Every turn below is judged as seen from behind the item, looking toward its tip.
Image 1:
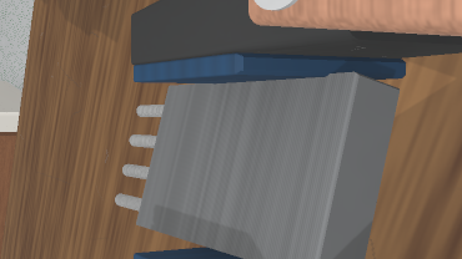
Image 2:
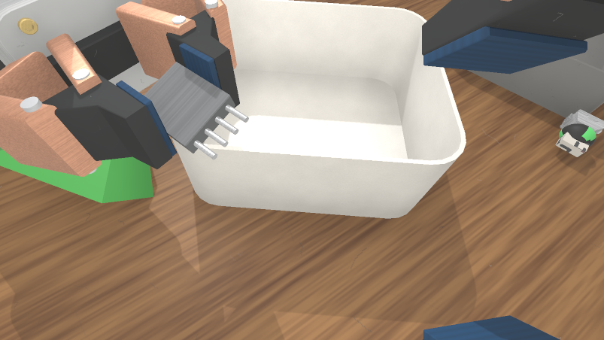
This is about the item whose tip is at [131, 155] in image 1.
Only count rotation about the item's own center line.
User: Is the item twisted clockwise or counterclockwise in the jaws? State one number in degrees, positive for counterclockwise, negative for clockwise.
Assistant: -16

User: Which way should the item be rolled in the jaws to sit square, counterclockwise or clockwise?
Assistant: Counterclockwise
